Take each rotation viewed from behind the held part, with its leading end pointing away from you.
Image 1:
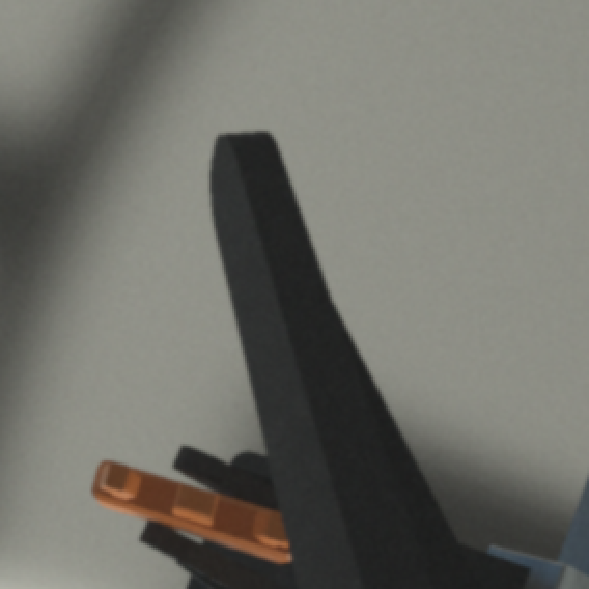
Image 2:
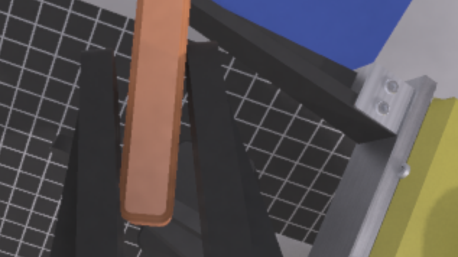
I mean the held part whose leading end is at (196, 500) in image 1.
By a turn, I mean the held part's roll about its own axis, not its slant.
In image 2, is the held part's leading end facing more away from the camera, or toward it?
Away
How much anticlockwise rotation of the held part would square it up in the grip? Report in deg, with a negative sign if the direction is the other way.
+9
